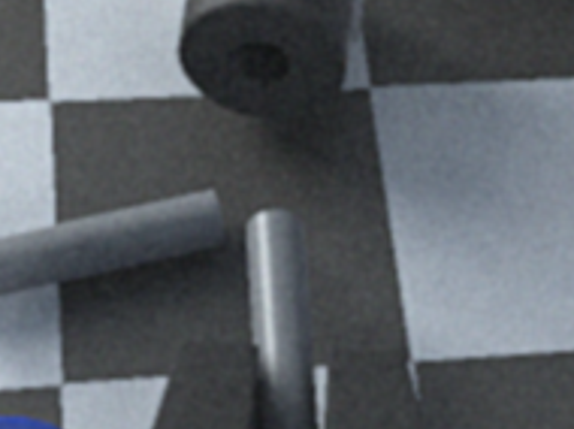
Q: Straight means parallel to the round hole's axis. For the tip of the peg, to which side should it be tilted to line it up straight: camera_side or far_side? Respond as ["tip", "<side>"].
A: ["tip", "camera_side"]
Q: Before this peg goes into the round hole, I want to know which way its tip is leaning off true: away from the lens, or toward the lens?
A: Away from the lens
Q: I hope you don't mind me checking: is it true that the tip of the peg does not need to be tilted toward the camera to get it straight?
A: No
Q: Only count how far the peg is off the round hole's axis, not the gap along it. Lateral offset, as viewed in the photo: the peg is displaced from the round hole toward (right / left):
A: Right
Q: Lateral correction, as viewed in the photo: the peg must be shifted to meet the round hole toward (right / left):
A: Left
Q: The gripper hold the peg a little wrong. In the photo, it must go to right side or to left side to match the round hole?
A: Left side
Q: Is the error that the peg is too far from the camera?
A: Yes
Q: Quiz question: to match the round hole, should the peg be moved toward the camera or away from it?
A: Toward it
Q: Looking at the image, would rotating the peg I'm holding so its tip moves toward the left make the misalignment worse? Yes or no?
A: Yes
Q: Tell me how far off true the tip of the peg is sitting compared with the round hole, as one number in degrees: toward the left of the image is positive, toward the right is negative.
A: 9°
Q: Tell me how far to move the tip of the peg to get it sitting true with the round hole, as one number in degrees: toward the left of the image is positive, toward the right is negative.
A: -9°
